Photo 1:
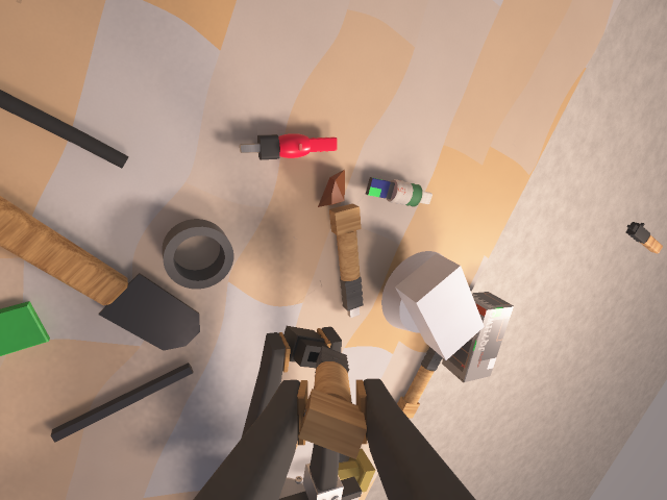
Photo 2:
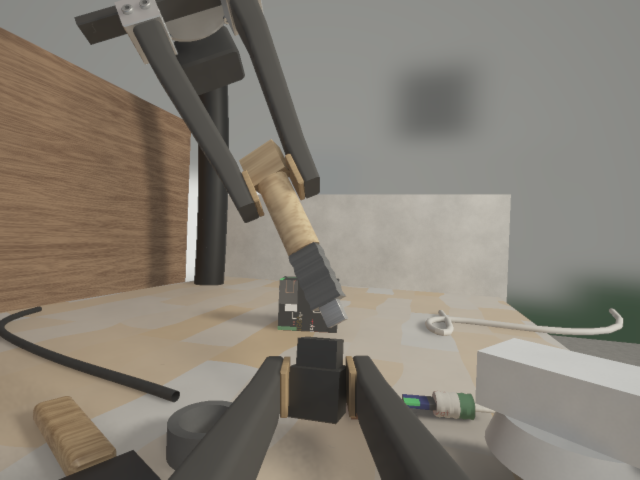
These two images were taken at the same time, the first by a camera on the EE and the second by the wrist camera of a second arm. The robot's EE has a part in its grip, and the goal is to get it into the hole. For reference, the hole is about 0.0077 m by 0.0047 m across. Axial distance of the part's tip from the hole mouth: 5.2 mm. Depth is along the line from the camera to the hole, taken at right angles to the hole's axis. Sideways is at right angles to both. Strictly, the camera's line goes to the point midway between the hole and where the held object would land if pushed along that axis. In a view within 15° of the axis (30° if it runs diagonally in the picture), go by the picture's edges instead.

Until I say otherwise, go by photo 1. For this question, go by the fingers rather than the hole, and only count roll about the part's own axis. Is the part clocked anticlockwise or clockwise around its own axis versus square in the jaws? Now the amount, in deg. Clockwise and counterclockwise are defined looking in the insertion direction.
clockwise, 21°
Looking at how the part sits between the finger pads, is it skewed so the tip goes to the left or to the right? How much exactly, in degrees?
0°
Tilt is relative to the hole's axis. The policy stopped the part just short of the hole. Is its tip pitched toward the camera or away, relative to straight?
Its tip is pitched away from the camera.
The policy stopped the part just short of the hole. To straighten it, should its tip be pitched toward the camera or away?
Its tip should be pitched toward the camera.
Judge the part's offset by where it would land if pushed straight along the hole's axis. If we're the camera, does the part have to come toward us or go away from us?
toward us
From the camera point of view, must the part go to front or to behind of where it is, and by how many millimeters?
To front, 2.1 mm
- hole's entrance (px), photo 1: (315, 357)
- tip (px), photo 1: (331, 353)
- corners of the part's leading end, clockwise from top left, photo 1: (326, 346), (340, 352), (337, 360), (322, 355)
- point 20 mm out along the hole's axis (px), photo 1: (336, 375)
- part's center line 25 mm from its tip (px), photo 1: (331, 371)
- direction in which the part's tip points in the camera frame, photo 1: [-0.01, 0.01, 1.00]
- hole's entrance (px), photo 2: (321, 338)
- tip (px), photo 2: (338, 323)
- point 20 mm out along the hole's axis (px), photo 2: (324, 279)
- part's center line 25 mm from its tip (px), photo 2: (309, 260)
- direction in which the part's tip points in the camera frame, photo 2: [0.41, 0.85, -0.32]
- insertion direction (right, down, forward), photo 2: [-0.06, 0.98, -0.21]
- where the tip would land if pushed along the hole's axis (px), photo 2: (337, 338)
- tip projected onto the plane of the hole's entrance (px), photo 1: (326, 349)
